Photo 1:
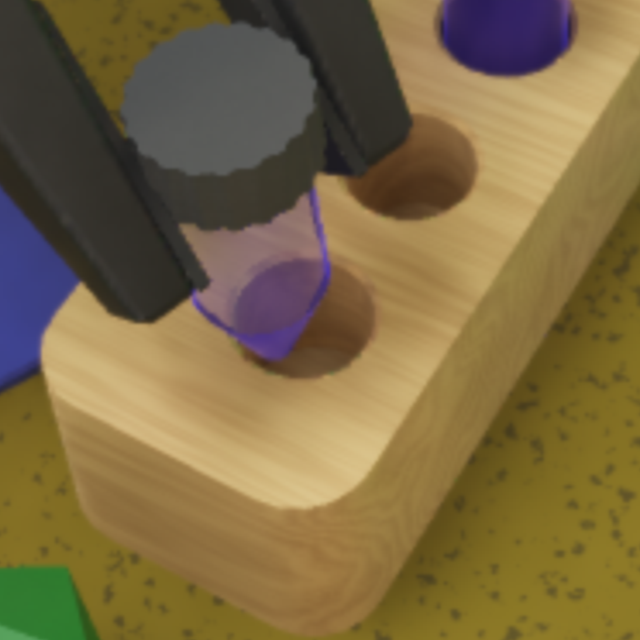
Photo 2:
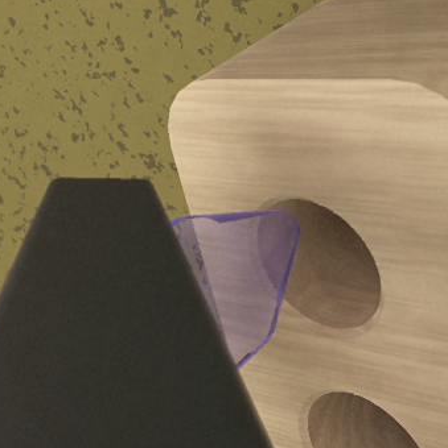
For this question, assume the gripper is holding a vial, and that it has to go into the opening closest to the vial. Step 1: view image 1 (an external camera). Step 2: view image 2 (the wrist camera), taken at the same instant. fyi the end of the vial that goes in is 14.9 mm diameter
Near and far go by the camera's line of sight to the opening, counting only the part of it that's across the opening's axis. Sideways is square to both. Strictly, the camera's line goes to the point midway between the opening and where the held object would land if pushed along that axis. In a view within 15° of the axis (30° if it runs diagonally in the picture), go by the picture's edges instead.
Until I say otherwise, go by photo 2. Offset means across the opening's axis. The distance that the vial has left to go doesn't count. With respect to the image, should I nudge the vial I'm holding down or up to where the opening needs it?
down
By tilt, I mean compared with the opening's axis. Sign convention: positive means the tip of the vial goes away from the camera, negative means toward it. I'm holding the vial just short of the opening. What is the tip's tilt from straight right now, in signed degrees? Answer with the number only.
3
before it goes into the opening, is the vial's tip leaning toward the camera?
no
